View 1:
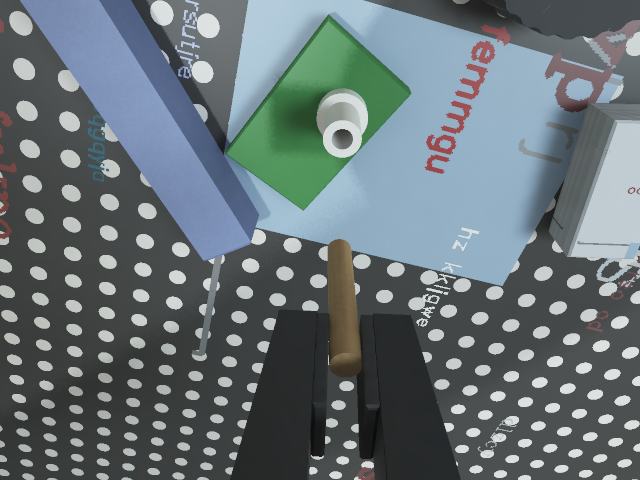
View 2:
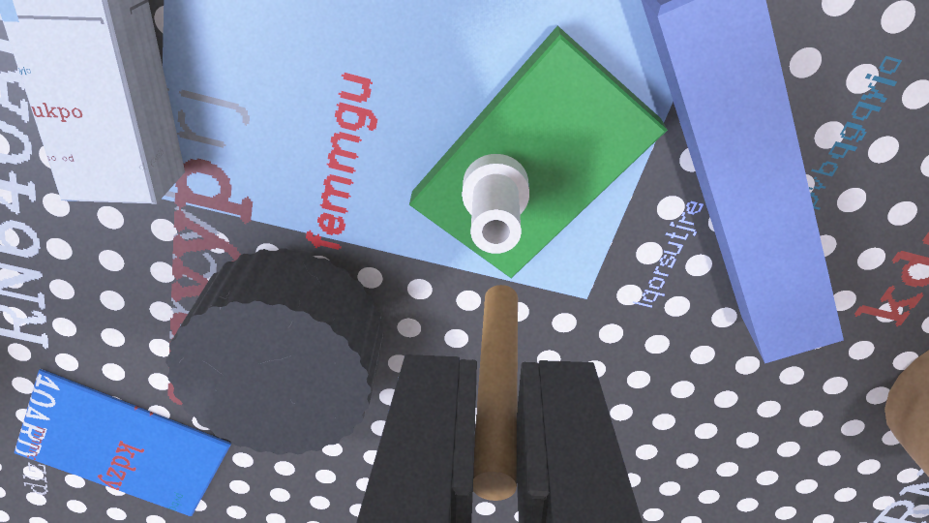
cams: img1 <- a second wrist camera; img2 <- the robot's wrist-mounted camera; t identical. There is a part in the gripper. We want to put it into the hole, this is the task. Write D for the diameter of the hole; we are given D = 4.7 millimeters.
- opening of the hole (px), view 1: x=342, y=139
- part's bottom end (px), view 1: x=339, y=249
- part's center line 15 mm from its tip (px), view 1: x=342, y=302
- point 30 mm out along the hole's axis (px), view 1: x=342, y=202
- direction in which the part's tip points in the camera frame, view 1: [0.00, -0.49, 0.87]
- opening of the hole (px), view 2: x=495, y=232
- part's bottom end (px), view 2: x=501, y=298
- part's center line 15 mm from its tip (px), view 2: x=497, y=384
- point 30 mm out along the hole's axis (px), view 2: x=496, y=345
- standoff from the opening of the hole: 31.1 mm
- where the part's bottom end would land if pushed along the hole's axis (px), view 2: x=499, y=186
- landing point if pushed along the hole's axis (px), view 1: x=339, y=175
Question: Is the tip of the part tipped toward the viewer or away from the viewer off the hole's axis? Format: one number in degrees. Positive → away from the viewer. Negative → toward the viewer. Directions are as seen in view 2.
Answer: -2
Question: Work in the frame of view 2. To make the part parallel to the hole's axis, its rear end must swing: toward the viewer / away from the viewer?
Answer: toward
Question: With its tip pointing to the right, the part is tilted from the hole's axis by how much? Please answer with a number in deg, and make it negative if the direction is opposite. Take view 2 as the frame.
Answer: 2
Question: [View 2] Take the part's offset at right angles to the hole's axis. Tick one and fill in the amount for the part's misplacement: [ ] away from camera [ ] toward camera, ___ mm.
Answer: Toward camera, 8.5 mm
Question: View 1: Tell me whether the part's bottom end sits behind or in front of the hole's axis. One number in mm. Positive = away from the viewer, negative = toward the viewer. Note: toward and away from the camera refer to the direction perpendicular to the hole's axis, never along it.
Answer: 8.5
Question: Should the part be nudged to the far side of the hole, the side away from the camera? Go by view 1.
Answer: No
